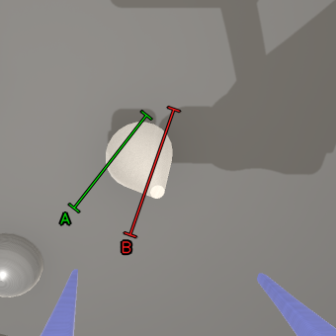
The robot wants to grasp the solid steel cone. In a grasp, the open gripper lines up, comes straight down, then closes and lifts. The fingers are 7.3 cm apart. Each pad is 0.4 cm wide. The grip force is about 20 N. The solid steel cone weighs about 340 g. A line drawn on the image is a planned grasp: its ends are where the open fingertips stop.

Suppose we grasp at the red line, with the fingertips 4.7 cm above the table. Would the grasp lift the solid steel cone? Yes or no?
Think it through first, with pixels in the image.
Open fingertips: (130, 234) and (173, 109)
Way in: clear.
The fingers overlap it by 2.2 cm from their tips.
Width at the pads: 1.8 cm
Once gripped, the pads press on it about 15° from head-on.
Weight: about 340 g
Center of mass: (142, 164), 0.0 cm horizontally from the middle of where it's gripped
The pads can hold that.
Answer: Yes
